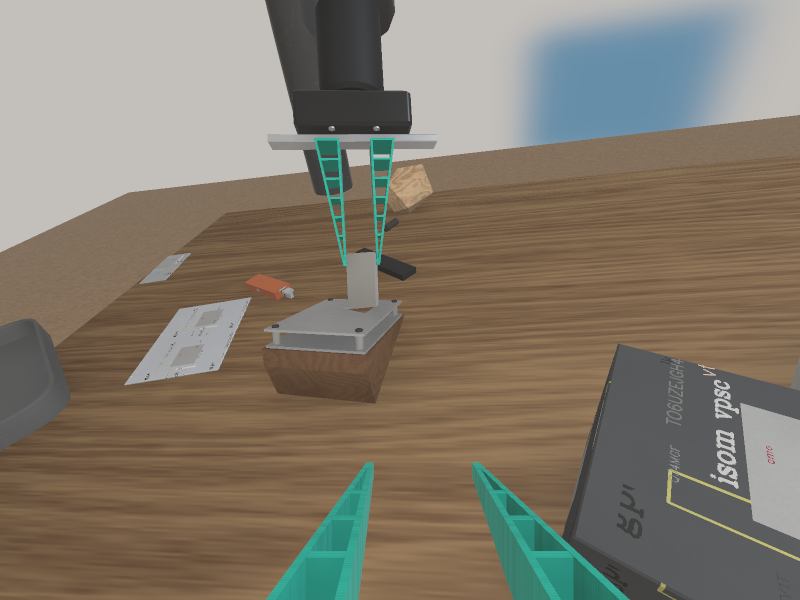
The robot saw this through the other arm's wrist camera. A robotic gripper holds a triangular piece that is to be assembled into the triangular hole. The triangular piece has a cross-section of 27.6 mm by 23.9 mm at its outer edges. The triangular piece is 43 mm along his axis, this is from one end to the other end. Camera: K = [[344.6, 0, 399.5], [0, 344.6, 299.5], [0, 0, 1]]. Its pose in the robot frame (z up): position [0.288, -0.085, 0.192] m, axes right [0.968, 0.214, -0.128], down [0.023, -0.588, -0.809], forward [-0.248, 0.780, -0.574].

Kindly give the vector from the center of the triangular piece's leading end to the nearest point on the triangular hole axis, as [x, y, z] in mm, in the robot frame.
[-7.0, 3.1, -1.4]
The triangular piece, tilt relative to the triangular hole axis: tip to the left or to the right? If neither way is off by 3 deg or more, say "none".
none
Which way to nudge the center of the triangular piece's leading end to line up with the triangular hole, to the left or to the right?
left
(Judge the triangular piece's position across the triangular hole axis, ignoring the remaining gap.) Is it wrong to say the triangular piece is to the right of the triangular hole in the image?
No
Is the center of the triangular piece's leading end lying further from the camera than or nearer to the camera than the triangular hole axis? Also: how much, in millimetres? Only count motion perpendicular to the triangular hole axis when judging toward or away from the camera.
Unclear from this view: probably between 11.0 mm nearer and 5.0 mm further. A closer look or another angle would help.
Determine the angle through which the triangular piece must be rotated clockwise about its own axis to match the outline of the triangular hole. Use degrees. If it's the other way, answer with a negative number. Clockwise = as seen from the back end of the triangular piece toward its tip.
14
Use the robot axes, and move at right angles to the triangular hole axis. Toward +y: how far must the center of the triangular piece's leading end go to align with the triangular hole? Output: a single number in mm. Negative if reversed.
3.1
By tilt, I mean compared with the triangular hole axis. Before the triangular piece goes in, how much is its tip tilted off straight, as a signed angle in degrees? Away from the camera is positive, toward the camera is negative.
-8°
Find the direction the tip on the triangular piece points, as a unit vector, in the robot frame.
[0.04, -0.53, -0.85]
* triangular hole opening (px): (361, 308)
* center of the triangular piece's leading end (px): (367, 306)
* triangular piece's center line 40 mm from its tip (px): (365, 256)
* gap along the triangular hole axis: 2.9 mm
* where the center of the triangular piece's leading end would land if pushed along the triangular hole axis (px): (367, 309)
